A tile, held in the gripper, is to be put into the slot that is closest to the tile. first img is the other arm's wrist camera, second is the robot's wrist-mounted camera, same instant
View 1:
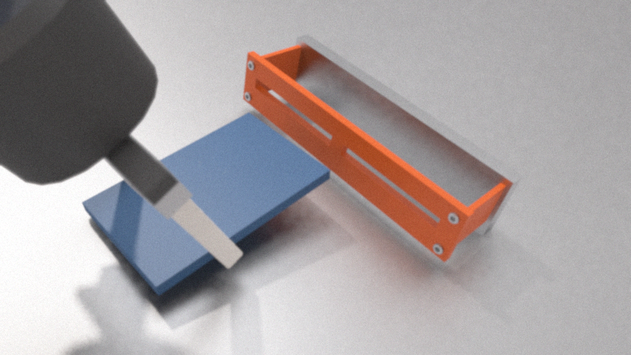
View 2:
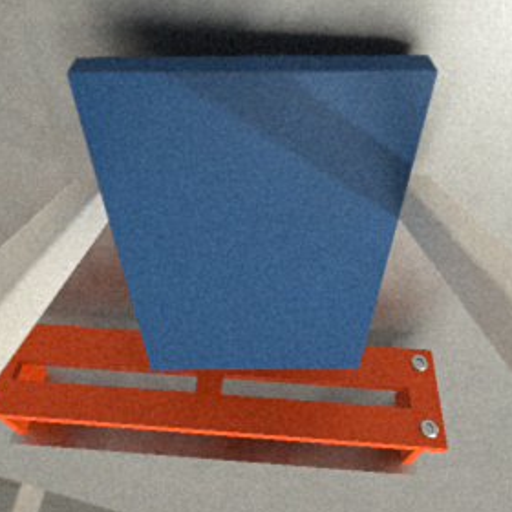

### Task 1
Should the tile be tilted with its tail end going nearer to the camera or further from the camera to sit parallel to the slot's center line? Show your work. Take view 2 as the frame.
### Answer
Leading end at [254, 360]
50 mm back along its center line: [254, 253]
If it were straight, that would be at [254, 278]
The difference has a component of 26.1 px further from the camera
At about 3.58 px/mm, that's 26.1 / 3.58 = 7.3 mm
Its tail end leans asin(7.3 / 50) = 8° that way, so its leading end points nearer to the camera
So: Nearer
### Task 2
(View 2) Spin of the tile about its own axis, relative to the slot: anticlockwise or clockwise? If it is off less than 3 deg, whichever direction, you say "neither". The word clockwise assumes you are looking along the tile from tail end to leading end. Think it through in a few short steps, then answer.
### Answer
Across its leading end, its midline runs from [152, 361] to [356, 359]
Matched to the slot, that would run from [154, 354] to [357, 366]
So it's rolled about 5° anticlockwise
So: Anticlockwise
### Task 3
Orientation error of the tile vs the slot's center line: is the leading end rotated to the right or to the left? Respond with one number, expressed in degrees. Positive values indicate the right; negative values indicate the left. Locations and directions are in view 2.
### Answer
2
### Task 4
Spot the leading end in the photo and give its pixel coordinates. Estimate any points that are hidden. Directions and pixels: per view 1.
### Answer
[287, 143]
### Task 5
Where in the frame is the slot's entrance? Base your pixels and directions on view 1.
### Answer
[291, 110]
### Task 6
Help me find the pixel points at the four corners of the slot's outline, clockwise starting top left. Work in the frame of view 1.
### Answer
[256, 78], [331, 136], [329, 146], [255, 87]
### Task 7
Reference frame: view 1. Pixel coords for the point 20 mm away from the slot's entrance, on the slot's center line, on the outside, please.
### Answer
[264, 121]
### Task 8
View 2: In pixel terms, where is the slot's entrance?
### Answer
[314, 390]
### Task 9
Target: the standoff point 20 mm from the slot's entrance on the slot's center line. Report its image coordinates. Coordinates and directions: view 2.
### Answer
[321, 369]
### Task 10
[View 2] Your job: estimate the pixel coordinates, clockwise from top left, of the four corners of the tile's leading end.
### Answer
[154, 352], [355, 350], [358, 368], [151, 370]
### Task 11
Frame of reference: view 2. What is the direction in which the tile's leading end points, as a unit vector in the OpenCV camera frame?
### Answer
[0.00, 0.75, 0.67]
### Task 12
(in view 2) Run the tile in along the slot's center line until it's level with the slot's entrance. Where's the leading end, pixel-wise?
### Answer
[254, 383]
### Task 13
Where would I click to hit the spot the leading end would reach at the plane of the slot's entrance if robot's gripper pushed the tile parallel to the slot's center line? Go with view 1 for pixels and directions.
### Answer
[315, 131]
